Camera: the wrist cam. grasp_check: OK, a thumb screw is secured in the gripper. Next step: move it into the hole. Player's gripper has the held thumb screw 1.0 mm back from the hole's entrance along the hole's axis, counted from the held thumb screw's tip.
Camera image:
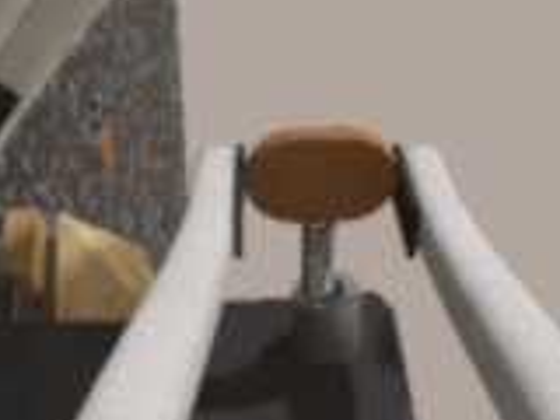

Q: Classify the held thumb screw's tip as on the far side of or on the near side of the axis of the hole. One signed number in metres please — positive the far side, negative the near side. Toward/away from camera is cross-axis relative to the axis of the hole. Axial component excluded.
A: -0.0008
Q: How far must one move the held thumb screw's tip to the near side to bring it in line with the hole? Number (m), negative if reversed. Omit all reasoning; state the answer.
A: -0.0008
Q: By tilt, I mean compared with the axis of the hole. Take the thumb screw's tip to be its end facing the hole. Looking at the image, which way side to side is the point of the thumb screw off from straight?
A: Left
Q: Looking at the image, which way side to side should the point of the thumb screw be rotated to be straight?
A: Right
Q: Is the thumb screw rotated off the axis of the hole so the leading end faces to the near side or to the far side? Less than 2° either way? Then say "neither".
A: Far side
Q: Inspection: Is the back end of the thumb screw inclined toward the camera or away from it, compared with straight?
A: The back end is inclined 6.3° toward the camera.
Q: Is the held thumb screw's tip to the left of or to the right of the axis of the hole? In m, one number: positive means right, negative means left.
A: -0.0017
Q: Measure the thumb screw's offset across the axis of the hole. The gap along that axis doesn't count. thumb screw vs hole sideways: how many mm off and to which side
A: 1.7 mm, left
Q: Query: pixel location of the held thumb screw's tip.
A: (315, 287)
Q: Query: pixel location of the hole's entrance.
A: (325, 288)
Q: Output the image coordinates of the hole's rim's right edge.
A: (344, 287)
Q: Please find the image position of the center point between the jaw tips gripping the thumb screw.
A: (317, 166)
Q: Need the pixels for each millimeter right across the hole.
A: 5.4
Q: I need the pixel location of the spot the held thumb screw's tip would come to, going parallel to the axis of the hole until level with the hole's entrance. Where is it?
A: (316, 291)
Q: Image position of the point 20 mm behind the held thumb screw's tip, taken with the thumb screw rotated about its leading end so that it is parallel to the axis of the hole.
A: (311, 196)
